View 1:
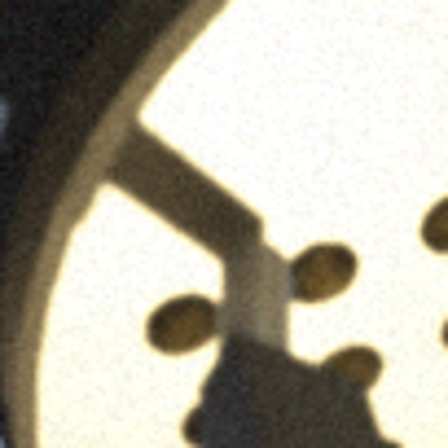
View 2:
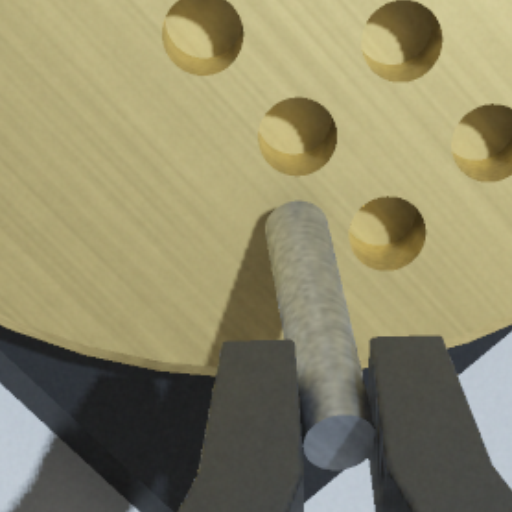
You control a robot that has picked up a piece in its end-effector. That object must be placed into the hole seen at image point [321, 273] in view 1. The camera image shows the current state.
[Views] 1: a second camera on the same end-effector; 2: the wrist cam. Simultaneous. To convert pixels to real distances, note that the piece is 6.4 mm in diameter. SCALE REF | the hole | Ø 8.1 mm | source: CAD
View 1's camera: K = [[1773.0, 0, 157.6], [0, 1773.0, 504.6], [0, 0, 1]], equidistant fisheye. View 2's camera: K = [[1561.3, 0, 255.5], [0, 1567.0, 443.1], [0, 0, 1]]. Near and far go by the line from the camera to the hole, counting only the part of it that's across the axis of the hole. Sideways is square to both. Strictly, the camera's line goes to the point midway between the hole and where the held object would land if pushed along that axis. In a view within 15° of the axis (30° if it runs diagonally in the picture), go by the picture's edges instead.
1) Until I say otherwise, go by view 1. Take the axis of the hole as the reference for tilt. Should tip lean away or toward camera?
toward
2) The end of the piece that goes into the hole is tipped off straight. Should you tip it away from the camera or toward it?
toward
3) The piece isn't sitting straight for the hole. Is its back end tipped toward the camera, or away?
Toward
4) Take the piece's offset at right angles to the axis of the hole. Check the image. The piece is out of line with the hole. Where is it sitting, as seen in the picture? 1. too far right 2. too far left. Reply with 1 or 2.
2
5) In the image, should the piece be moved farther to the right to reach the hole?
Yes
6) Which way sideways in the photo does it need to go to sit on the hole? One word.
right
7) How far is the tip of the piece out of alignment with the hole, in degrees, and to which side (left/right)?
14 degrees, right
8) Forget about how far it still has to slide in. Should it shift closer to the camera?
No
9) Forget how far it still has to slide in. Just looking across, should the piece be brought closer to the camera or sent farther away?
farther away
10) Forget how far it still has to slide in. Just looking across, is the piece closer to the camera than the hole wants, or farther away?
closer
